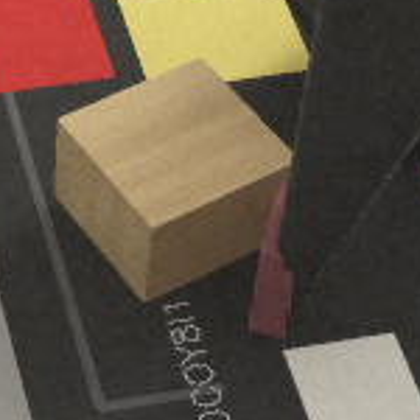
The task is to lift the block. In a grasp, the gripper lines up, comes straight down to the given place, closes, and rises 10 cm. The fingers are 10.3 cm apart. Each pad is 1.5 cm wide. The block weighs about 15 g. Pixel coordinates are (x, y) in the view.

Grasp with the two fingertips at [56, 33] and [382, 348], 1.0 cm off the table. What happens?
It's held firmly, and lifts cleanly.
